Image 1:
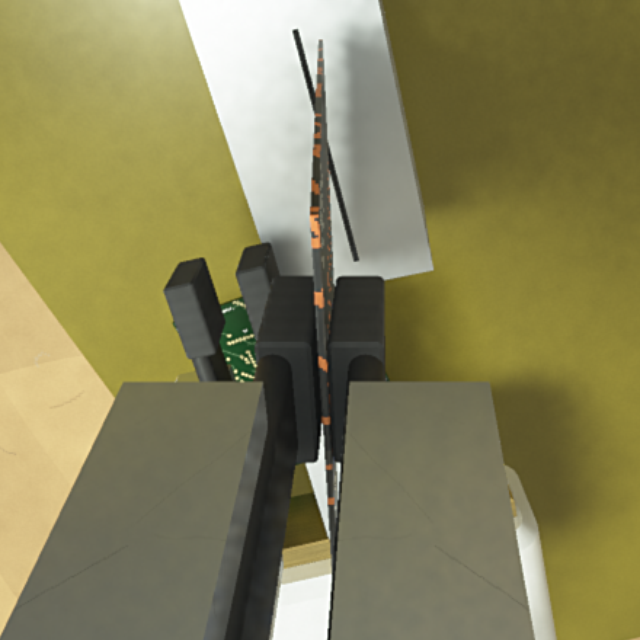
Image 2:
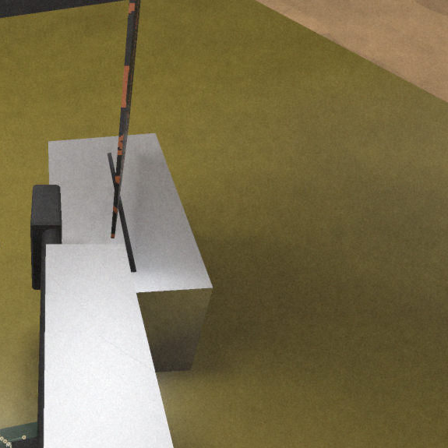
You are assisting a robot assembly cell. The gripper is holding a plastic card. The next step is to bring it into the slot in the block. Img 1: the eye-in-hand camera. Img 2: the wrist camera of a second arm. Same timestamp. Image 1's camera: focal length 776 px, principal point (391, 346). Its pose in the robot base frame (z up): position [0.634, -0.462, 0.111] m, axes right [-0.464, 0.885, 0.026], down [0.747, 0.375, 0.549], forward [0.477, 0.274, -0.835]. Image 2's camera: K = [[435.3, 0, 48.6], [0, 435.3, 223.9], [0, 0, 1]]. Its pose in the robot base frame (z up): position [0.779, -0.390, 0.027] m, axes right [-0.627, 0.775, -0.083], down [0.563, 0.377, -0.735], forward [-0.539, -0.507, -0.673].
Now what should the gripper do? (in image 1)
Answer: Tilt the plastic card's tail end 2.3 degrees to the left, pivoting on its tip. Twist it 12.0 degrees anticlockwise, as seen from its tail end. Then push it straight in.
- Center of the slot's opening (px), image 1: (328, 155)
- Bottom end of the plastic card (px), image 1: (327, 173)
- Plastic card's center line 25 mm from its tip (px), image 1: (326, 221)
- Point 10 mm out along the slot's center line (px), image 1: (326, 171)
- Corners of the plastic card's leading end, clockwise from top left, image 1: (318, 46), (323, 46), (334, 280), (330, 281)
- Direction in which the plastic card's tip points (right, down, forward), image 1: [-0.07, -0.54, 0.84]
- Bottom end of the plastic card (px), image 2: (121, 172)
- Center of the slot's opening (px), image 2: (119, 203)
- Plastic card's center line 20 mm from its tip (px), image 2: (127, 107)
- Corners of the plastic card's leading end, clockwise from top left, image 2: (125, 126), (128, 127), (114, 235), (111, 234)
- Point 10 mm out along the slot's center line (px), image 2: (120, 176)
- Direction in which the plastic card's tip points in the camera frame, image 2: [0.04, 0.74, 0.67]
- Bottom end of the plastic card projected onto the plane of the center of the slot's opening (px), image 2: (120, 203)
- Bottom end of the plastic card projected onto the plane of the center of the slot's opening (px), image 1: (329, 155)

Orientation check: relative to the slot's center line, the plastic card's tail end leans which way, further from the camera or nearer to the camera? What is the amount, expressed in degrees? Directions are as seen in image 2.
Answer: Further, 0.6 degrees

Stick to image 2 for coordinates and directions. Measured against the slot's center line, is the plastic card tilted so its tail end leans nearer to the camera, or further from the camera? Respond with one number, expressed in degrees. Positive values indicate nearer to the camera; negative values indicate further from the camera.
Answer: -0.6
